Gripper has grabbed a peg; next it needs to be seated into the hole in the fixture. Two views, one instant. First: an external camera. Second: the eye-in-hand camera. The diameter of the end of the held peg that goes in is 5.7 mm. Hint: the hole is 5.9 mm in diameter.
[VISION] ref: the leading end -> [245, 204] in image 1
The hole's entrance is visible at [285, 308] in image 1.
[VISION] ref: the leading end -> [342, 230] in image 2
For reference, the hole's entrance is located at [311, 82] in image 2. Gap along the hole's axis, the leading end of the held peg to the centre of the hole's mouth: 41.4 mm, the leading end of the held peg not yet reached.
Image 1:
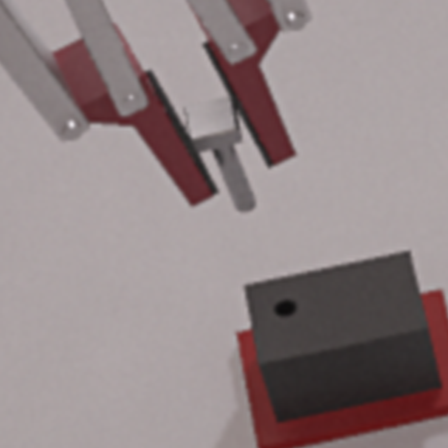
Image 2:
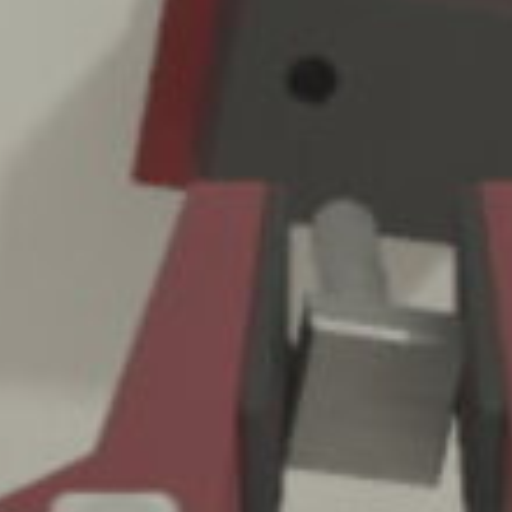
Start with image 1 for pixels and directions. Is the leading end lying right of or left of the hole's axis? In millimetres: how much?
Left, 2.1 mm

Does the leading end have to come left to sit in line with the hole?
No

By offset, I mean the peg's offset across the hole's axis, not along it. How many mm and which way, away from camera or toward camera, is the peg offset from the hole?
1.5 mm toward the camera.

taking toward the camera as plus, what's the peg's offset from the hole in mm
+1.5 mm

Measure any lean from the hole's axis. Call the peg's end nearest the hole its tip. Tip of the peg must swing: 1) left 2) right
1
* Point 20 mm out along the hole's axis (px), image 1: [269, 256]
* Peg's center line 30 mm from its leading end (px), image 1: [212, 121]
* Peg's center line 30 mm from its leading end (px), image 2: [373, 398]
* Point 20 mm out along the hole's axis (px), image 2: [335, 138]
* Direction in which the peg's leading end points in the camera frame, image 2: [-0.09, -0.24, 0.97]
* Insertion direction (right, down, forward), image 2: [-0.16, -0.21, 0.96]
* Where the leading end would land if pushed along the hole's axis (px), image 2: [292, 93]
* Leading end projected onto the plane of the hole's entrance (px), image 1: [279, 314]

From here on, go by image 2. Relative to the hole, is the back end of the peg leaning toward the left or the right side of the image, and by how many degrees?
Toward the left side, 4 degrees
